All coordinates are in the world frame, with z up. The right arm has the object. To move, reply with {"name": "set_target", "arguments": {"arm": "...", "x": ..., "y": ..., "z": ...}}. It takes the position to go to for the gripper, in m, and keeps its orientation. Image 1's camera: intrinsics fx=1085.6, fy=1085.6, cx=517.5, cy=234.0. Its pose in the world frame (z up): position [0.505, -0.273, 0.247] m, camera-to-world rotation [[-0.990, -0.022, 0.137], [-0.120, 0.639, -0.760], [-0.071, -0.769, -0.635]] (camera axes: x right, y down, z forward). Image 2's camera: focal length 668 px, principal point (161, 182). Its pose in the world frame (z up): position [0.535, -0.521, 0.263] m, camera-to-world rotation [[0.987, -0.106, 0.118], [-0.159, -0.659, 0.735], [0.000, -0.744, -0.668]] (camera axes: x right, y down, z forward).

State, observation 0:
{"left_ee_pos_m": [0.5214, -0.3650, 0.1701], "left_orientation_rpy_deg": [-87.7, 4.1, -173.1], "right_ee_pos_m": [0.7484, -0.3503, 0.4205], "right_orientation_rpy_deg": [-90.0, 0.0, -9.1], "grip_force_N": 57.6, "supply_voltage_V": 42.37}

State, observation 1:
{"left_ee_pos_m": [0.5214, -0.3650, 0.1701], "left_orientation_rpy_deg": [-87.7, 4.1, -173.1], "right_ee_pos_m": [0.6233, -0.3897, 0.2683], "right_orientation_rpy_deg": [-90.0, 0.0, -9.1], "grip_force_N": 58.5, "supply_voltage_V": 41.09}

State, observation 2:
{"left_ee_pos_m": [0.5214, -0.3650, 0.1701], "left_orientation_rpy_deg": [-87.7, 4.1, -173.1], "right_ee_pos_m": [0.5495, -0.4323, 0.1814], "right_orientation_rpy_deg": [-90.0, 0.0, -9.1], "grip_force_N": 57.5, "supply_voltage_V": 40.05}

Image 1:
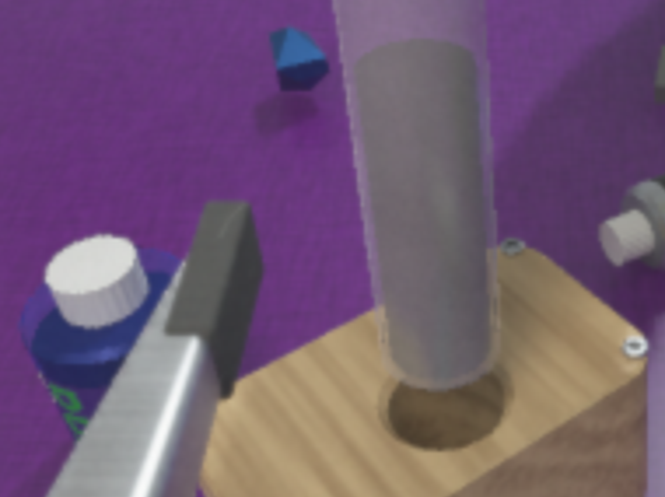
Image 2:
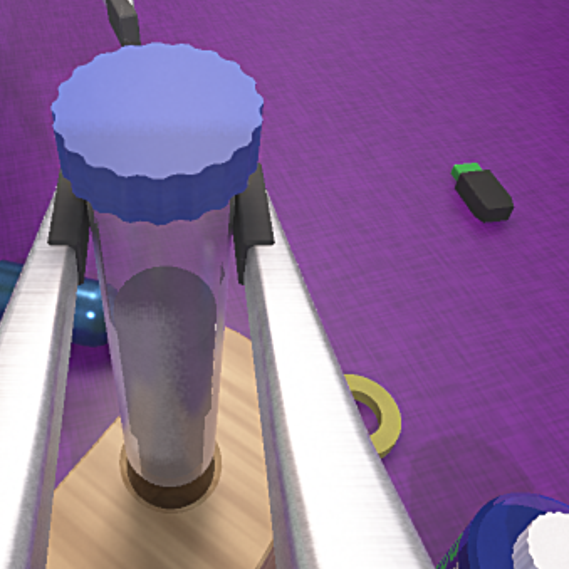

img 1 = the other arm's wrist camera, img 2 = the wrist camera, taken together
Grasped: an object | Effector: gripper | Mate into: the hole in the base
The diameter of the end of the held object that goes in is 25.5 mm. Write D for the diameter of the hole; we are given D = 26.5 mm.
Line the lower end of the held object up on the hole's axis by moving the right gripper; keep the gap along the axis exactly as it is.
{"name": "set_target", "arguments": {"arm": "right", "x": 0.5500, "y": -0.4314, "z": 0.1814}}
